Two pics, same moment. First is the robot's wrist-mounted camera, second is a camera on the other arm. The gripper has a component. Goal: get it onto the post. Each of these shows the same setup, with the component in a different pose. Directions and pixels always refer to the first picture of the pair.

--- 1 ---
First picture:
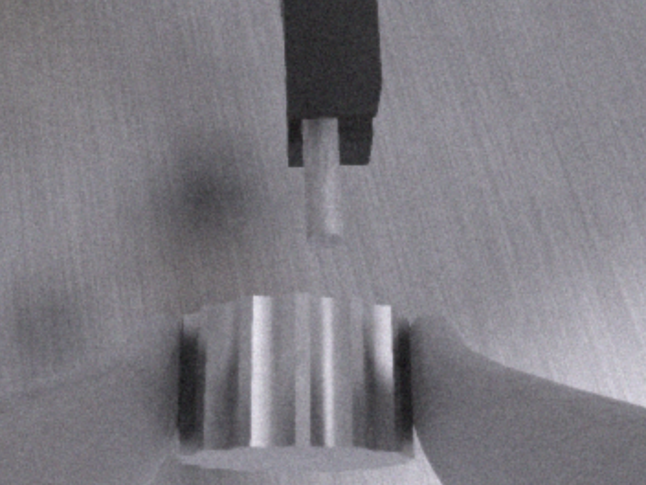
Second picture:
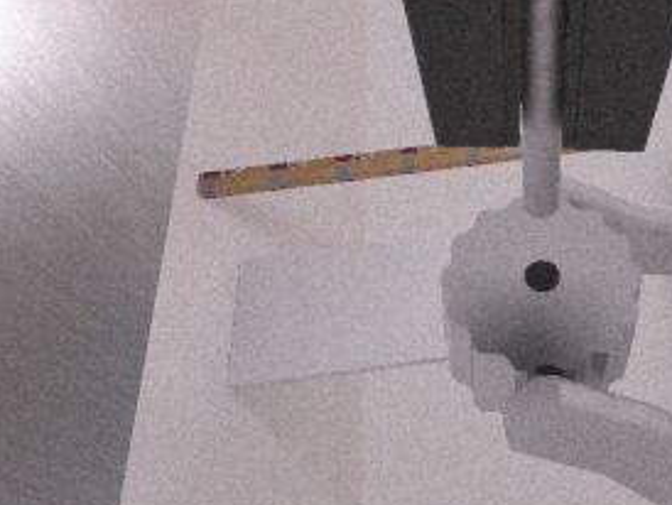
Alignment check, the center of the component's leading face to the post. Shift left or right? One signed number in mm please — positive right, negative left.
4.6
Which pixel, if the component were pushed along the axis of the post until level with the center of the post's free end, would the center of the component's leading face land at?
(292, 240)

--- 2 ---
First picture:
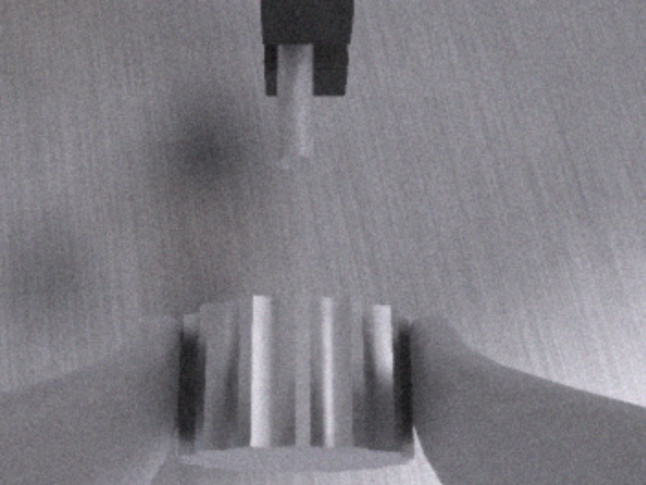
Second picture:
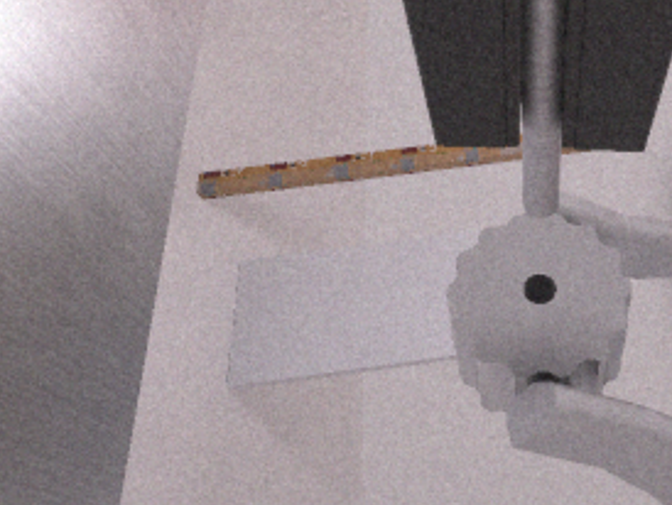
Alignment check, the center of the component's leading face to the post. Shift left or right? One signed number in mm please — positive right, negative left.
0.0
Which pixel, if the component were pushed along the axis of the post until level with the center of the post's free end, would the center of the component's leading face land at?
(295, 163)

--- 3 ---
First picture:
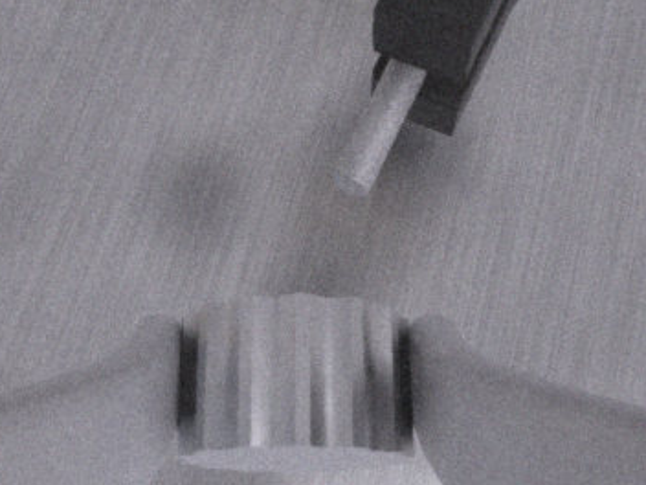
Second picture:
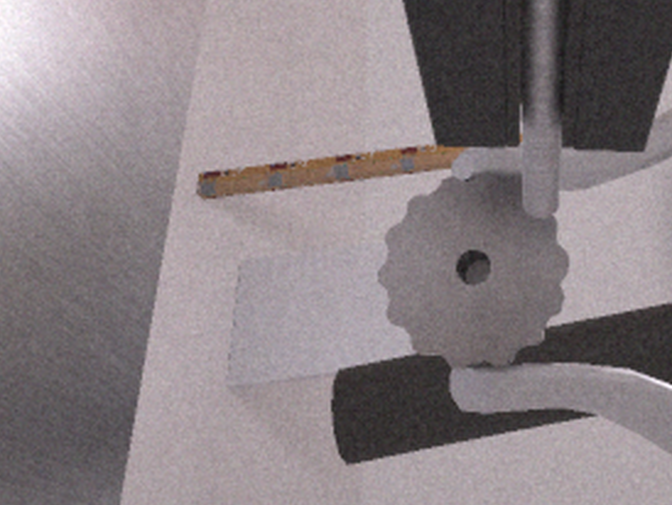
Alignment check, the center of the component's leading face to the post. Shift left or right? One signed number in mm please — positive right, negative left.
-1.7
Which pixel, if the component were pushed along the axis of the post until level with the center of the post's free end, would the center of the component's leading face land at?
(349, 214)

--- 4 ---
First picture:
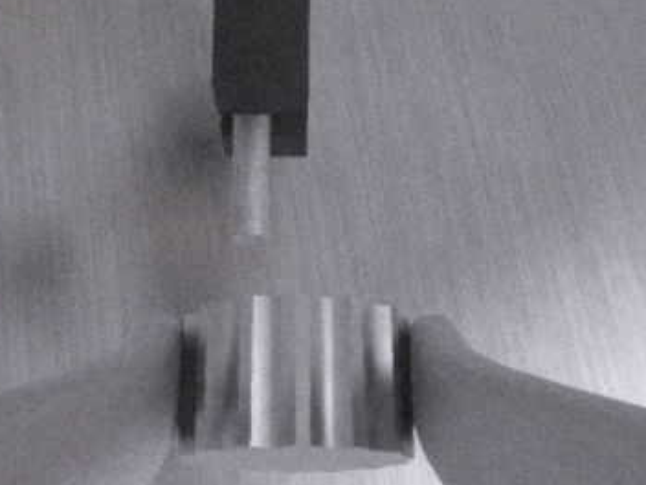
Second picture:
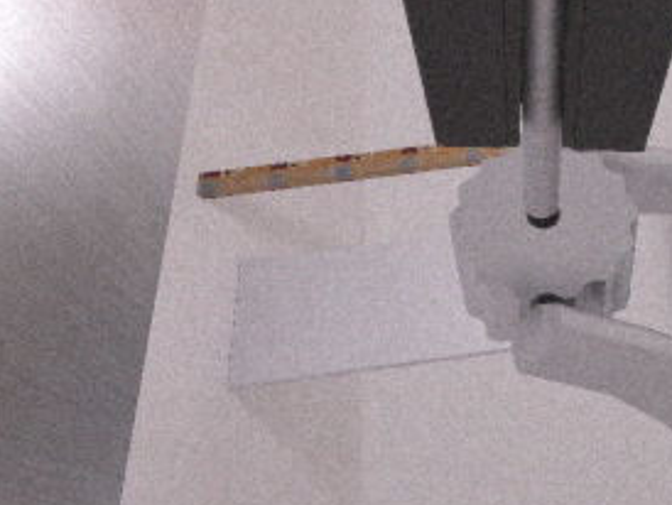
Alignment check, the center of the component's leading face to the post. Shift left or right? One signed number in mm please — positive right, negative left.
-6.7
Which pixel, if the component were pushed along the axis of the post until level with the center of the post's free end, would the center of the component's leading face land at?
(296, 239)

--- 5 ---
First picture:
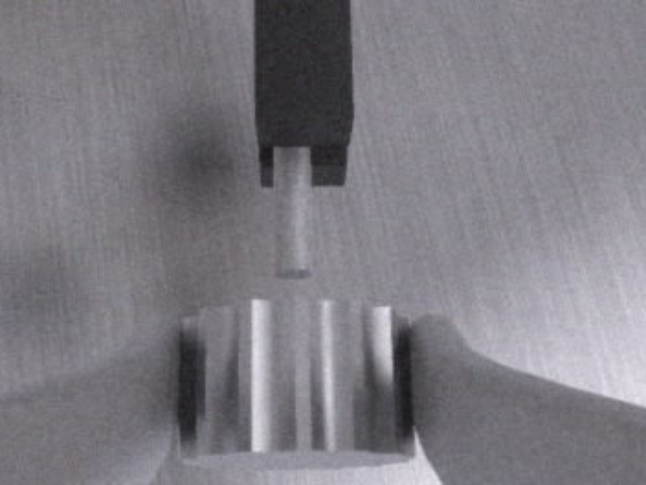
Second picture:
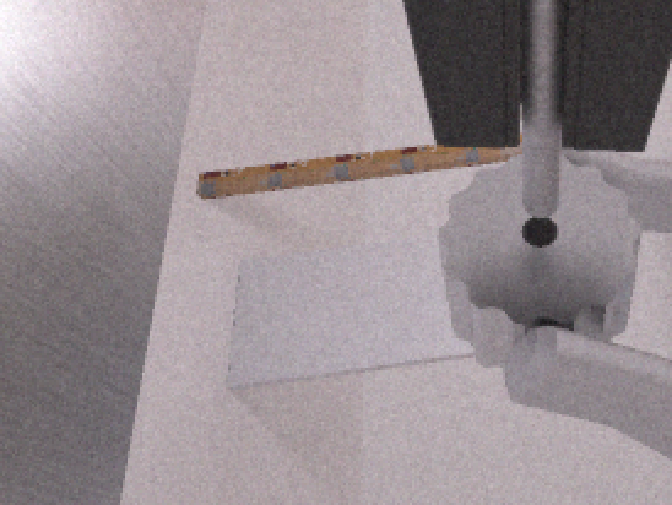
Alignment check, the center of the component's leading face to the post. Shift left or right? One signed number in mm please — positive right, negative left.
0.1
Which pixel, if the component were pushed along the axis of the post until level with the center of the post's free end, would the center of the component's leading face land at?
(293, 274)
